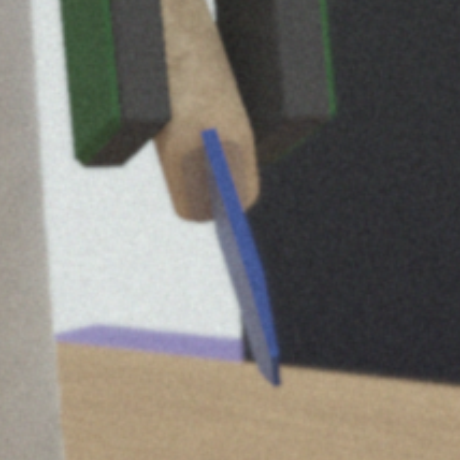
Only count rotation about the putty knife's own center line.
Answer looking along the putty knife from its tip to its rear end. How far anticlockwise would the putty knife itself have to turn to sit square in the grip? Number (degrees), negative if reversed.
-18
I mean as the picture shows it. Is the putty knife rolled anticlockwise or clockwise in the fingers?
Anticlockwise
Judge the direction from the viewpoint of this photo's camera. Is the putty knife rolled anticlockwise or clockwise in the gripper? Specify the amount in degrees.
Anticlockwise, 18°
